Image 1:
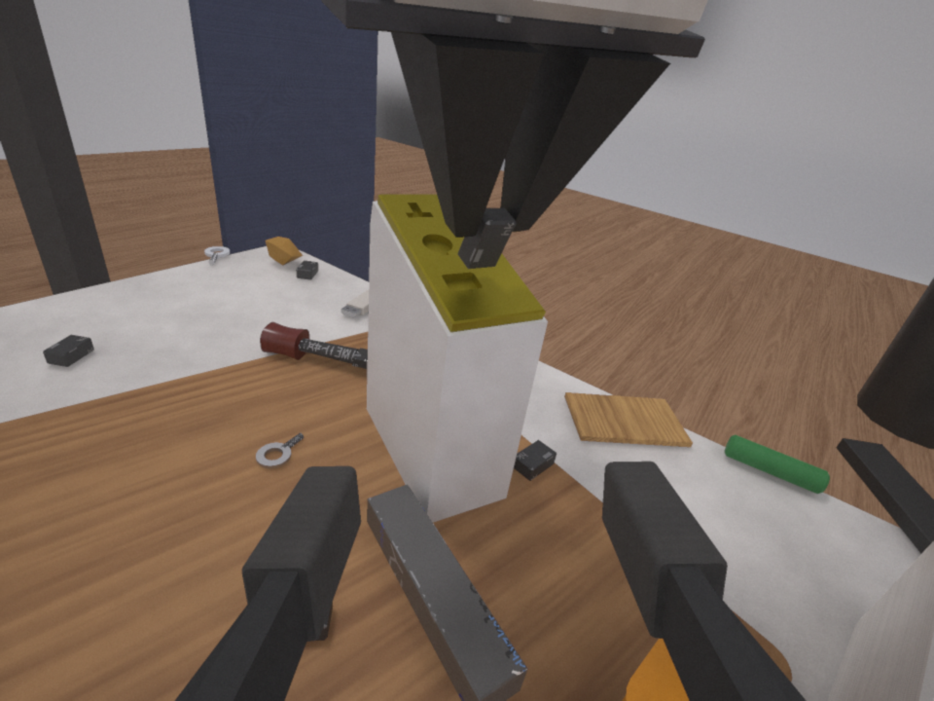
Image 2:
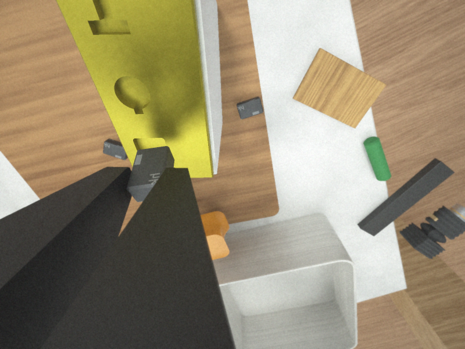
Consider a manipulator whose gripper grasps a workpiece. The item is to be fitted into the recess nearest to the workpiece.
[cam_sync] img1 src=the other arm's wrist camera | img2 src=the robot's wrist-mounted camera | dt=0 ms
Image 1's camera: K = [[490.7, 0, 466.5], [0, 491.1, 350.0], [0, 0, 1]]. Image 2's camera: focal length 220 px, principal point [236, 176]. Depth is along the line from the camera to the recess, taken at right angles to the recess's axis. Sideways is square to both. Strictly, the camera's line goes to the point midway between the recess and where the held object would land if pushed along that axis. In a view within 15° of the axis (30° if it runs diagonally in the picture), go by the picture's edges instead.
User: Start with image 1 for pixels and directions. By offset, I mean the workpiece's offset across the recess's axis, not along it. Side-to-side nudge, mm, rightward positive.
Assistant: -3 mm
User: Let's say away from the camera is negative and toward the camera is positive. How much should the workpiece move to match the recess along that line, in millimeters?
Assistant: +4 mm
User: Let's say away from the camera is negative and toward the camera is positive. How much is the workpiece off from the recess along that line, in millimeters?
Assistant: -4 mm
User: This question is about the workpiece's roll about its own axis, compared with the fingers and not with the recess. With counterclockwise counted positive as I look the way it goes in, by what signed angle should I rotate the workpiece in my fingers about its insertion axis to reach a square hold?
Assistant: -5°
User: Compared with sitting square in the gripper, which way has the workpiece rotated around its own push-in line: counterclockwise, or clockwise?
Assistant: It has rotated counterclockwise, by 5 degrees.
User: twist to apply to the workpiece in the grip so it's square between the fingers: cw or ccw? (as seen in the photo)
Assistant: cw
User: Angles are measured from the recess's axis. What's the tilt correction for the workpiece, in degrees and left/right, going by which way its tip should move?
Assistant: 6° right
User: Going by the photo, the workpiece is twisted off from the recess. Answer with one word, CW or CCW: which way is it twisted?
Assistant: CCW
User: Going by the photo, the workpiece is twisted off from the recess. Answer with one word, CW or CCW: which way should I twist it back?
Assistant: CW
